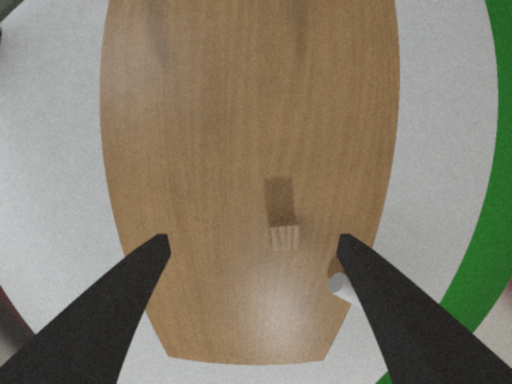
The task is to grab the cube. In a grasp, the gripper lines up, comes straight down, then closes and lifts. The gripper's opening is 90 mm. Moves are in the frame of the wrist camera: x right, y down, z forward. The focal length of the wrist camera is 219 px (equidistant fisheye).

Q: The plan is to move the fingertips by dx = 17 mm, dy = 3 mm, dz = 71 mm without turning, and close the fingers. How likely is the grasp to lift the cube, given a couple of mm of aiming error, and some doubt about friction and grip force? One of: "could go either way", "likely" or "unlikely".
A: likely

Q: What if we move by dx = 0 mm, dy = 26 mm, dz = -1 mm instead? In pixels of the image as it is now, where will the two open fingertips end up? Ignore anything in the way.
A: (172, 288) and (334, 288)

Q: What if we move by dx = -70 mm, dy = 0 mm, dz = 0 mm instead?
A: (78, 234) and (206, 245)
